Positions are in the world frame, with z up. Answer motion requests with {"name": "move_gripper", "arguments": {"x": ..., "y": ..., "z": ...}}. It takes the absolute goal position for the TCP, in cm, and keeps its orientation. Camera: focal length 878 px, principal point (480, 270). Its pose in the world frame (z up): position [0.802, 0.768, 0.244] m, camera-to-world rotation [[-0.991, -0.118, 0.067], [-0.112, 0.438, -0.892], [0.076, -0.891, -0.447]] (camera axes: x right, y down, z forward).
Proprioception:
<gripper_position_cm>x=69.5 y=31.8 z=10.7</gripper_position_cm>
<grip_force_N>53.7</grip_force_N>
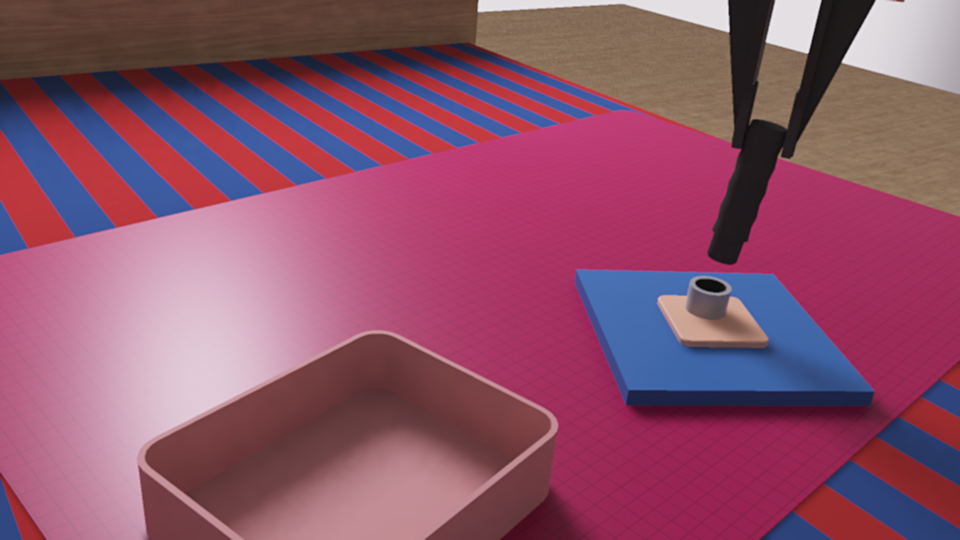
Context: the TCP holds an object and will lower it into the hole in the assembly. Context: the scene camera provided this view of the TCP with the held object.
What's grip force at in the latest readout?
53.7 N
